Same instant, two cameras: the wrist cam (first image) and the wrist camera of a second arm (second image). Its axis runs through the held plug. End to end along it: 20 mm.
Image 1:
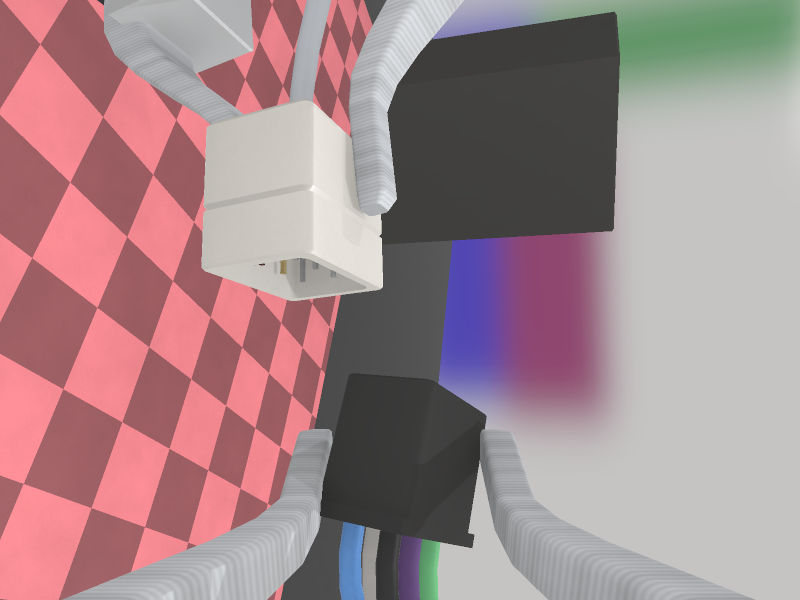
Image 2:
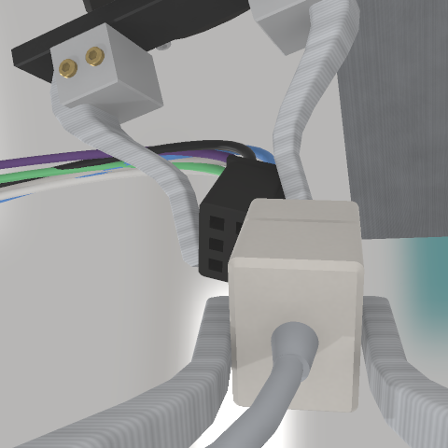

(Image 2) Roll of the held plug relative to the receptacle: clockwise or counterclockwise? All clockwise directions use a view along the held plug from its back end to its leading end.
Counterclockwise

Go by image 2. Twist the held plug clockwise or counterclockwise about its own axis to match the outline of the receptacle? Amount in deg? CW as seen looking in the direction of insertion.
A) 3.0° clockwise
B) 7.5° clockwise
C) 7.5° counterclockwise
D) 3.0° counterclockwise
B

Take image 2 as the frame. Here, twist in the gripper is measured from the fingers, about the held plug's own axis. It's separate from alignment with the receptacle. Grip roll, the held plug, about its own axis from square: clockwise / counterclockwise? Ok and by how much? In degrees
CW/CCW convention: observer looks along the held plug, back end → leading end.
Counterclockwise, 29.8°

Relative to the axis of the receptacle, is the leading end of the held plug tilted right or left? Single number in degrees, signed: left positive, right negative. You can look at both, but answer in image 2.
6.7

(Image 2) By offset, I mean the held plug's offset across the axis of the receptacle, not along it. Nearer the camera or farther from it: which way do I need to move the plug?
Nearer the camera.

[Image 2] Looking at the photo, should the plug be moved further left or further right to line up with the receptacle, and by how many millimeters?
Further right, 15.3 mm

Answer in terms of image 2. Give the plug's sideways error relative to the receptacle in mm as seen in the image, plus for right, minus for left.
-15.3 mm

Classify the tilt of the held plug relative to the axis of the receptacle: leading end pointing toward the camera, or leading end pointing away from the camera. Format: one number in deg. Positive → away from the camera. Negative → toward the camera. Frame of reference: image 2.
13.8

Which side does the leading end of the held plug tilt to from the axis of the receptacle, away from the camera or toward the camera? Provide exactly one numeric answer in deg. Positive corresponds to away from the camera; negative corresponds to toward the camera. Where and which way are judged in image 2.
13.8
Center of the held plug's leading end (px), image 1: (420, 395)
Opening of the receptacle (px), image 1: (299, 280)
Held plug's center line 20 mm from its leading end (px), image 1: (394, 530)
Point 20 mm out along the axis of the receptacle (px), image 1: (298, 406)
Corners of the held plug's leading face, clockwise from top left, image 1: (345, 372), (432, 378), (489, 416), (412, 408)
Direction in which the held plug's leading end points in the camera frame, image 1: [0.20, -0.92, 0.33]
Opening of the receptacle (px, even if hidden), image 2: (303, 263)
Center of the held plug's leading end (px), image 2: (229, 248)
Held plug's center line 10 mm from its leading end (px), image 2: (243, 222)
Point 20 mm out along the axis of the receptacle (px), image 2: (309, 220)
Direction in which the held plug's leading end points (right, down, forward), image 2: [-0.25, 0.49, -0.83]
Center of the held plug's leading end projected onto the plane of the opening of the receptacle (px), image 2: (211, 292)
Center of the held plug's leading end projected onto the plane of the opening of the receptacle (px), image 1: (416, 275)
